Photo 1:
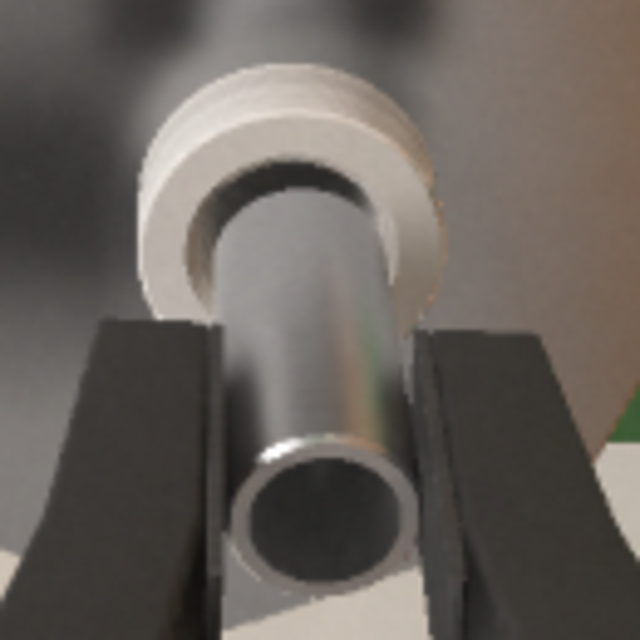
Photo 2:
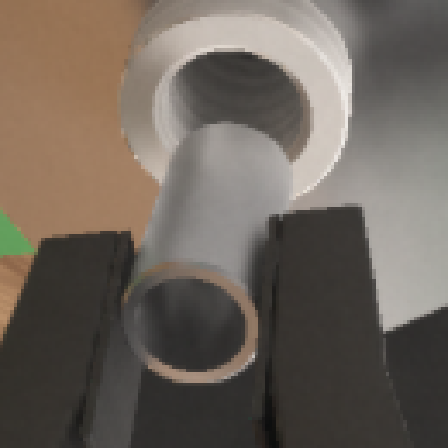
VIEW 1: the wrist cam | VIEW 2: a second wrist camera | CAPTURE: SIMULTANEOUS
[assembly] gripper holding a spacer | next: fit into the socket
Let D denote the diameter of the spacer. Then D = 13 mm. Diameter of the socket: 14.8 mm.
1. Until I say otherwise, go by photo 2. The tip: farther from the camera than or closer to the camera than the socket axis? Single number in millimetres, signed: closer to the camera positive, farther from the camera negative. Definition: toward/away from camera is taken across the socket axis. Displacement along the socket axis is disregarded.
-3
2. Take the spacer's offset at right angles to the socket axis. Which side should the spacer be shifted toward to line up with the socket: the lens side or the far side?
the lens side
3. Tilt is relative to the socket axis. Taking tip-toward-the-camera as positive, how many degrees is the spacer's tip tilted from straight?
-4 degrees
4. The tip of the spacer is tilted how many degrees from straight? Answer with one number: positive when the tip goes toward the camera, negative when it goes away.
-4°
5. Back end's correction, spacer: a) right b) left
a
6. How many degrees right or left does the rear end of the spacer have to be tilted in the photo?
3° right.
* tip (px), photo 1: (299,263)
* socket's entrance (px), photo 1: (292,252)
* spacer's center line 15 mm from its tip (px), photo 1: (312,393)
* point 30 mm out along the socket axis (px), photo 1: (312,486)
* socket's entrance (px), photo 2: (232,116)
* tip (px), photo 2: (230,180)
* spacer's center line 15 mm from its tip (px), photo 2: (210,253)
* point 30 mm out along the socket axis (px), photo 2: (201,285)
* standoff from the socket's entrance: 7 mm
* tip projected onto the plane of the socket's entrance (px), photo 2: (237,143)
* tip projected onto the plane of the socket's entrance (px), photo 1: (295,215)
